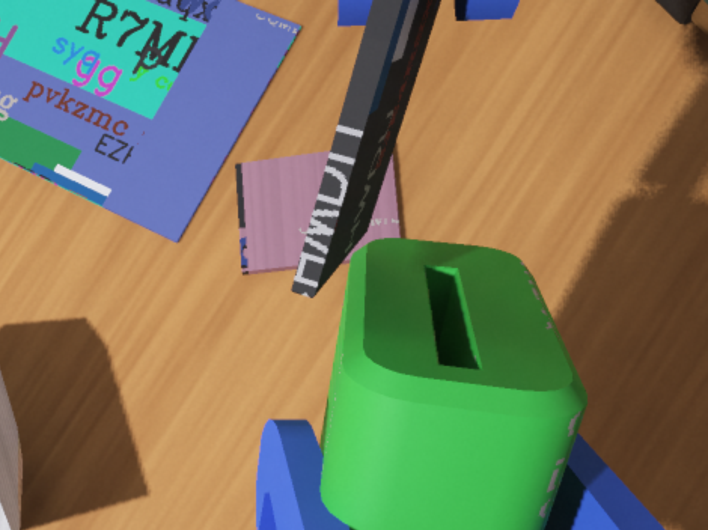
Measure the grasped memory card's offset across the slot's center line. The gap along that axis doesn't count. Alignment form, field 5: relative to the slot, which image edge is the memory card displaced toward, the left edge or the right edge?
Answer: Left edge

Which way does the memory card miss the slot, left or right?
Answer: left

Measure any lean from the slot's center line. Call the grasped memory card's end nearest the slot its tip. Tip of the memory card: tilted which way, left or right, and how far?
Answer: 8° to the left

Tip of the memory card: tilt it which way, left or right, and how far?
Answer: 8° to the right

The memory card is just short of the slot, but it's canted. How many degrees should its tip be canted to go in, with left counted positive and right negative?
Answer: -8°

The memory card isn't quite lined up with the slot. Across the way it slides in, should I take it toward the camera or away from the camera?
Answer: toward
